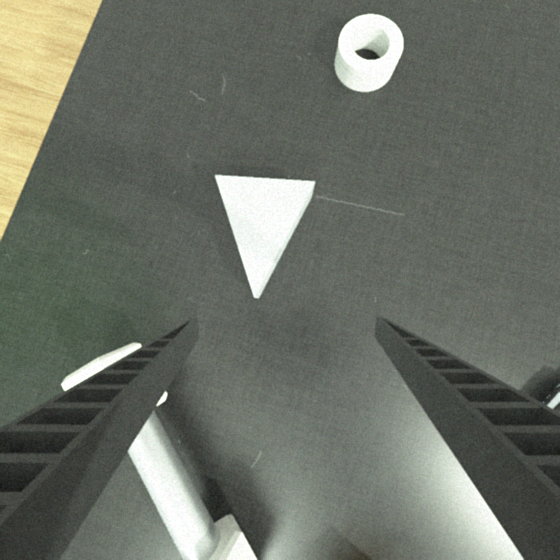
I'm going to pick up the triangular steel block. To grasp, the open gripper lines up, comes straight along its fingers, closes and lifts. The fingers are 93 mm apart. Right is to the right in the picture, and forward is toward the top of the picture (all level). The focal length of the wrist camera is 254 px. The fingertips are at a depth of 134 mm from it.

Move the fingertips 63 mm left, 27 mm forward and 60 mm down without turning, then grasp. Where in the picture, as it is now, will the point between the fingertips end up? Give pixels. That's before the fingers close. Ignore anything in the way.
(205, 285)

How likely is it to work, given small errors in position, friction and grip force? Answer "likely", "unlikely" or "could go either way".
unlikely

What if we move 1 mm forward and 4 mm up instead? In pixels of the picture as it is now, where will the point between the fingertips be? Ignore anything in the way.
(286, 326)

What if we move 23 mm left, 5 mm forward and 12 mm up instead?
(237, 319)

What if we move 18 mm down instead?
(286, 324)

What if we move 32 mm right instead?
(346, 327)

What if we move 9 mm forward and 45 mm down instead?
(286, 308)

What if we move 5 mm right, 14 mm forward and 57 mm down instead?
(293, 302)

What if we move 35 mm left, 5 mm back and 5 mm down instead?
(221, 336)

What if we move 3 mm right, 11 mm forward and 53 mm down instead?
(289, 306)
